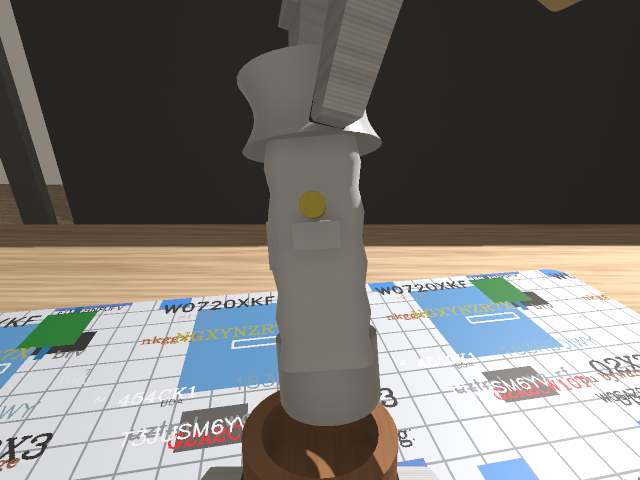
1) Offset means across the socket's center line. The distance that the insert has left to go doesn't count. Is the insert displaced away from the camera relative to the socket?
Yes
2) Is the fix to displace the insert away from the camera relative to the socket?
No
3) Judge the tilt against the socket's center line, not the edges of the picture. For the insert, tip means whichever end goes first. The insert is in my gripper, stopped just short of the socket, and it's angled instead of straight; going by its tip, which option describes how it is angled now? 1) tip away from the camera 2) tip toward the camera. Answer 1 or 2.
2
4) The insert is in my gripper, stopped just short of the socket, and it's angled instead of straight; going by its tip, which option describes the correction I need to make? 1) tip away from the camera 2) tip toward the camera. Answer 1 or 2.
1
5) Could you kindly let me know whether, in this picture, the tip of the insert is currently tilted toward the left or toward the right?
The tip is tilted toward the right.
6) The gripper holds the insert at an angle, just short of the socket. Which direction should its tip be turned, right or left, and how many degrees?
Left, 4 degrees
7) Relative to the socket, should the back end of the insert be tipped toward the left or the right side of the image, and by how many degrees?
Toward the right side, 4 degrees
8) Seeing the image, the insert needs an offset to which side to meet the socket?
The left
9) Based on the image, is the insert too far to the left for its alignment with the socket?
No
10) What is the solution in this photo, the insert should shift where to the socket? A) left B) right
A
